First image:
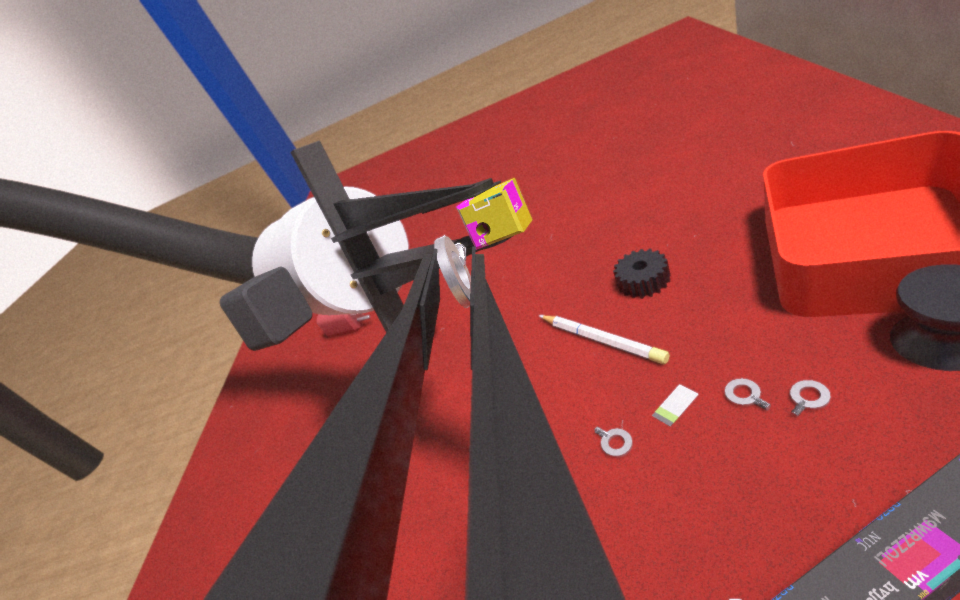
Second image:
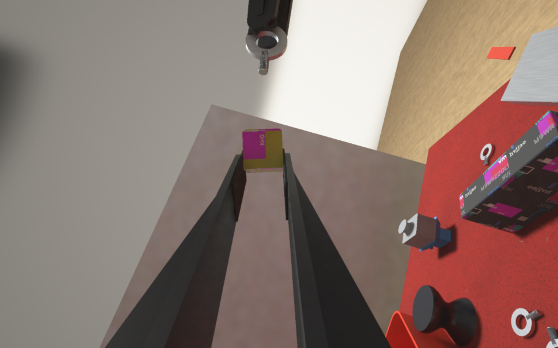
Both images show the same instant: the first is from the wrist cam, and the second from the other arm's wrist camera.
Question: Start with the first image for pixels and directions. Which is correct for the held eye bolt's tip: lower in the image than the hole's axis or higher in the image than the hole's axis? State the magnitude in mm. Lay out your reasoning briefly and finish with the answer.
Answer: Tip at (458, 250), hole at (483, 229)
Gap along the axis ≈ 30.5 mm
Pushed straight in, it lands at (484, 225)
Its miss has a component of 4.1 px up in the image
Scale that way ≈ 2.54 px/mm
Offset = 4.1 / 2.54 = 1.6 mm
Answer: Higher, 1.6 mm
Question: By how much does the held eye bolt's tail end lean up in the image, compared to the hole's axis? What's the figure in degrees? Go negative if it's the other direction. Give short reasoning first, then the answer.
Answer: Tip at (458, 250)
30 mm back along its center line: (454, 286)
If it were straight, that would be at (424, 284)
The difference has a component of 0.3 px down in the image
At about 3.37 px/mm, that's 0.3 / 3.37 = 0.1 mm
Its tail end leans asin(0.1 / 30) = 0° that way
Answer: 0
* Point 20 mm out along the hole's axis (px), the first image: (467, 245)
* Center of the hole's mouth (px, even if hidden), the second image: (267, 131)
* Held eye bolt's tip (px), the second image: (263, 72)
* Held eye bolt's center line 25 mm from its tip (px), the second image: (267, 33)
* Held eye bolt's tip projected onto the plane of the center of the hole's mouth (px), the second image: (265, 132)
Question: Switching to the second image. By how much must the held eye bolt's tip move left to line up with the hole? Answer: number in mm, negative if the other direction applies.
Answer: -1.3
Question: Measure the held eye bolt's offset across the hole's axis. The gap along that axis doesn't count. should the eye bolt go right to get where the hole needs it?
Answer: yes
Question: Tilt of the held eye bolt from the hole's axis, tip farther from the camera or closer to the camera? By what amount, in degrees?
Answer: Closer, 15°
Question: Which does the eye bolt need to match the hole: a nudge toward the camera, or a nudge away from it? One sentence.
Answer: It needs a nudge toward the camera.
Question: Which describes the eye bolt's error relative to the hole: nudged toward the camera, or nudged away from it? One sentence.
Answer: It's nudged away from the camera.
